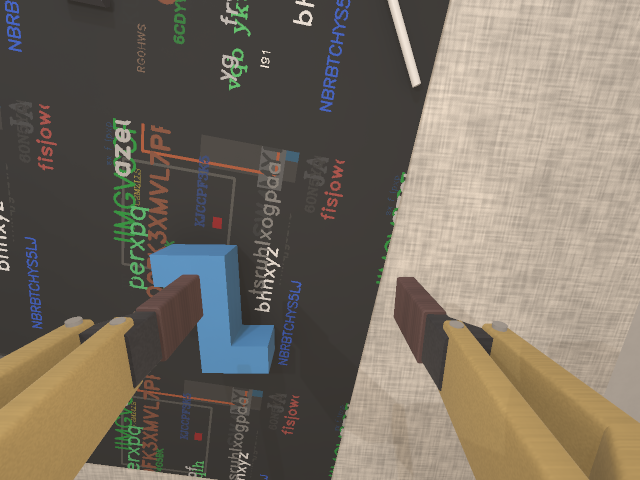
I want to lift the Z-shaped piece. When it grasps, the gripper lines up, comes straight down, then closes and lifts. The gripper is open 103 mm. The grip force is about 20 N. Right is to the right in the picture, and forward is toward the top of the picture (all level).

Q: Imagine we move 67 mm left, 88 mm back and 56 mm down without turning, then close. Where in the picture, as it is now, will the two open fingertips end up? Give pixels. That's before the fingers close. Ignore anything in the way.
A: [160, 365] and [286, 366]

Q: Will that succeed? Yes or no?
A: Yes
